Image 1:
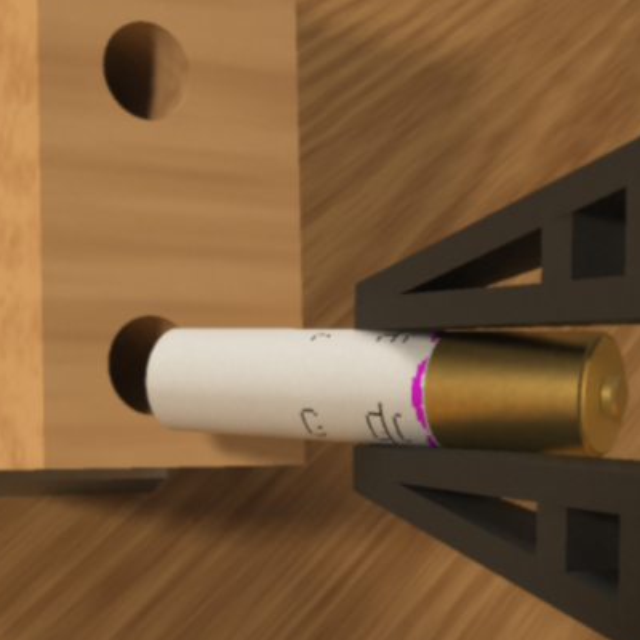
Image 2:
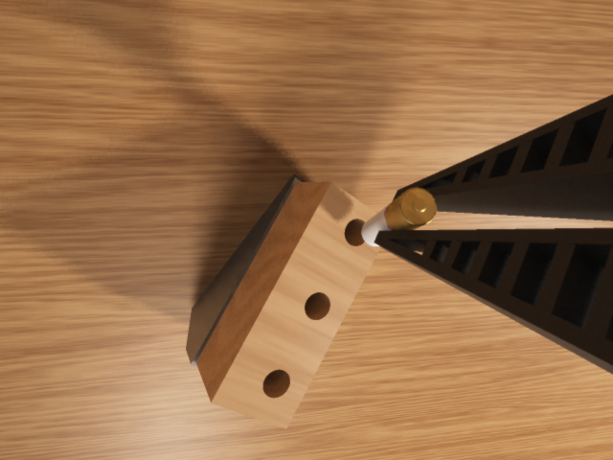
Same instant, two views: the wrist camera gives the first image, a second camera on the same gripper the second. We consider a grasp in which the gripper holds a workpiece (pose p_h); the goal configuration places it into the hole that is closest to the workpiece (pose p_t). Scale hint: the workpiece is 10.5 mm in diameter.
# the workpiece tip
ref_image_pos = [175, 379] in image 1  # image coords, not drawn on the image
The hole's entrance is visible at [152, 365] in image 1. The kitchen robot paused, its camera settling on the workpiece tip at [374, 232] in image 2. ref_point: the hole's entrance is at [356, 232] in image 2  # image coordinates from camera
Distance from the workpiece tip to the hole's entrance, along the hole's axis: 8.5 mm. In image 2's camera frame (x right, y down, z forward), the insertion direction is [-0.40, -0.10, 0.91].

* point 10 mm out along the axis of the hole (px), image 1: [199, 358]
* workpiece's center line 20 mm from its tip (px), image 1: [347, 385]
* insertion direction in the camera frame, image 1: [-0.44, 0.03, 0.90]
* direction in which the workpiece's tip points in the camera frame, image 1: [-0.76, -0.05, 0.65]
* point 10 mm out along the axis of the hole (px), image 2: [370, 235]
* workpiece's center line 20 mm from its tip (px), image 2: [391, 222]
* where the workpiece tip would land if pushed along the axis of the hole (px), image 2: [362, 230]
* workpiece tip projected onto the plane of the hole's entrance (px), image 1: [136, 384]

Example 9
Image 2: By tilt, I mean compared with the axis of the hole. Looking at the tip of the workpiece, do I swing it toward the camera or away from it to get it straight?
Toward

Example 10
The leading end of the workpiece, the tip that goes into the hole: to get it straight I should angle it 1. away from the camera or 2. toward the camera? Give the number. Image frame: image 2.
2

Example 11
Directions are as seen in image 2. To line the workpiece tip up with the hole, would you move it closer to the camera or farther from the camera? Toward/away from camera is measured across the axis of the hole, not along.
closer

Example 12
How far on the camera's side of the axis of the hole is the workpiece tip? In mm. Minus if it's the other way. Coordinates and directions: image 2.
-2.6

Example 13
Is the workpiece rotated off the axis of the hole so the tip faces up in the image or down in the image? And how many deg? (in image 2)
11.9 degrees down

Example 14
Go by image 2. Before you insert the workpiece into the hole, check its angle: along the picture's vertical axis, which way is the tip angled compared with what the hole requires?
Down

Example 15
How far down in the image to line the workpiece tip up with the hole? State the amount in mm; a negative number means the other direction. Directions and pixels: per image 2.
1.3

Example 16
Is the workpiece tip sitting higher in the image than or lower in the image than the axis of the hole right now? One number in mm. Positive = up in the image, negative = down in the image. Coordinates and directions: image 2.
1.3

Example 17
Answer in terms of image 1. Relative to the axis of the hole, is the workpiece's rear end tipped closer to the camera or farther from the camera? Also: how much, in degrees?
22.8 degrees farther
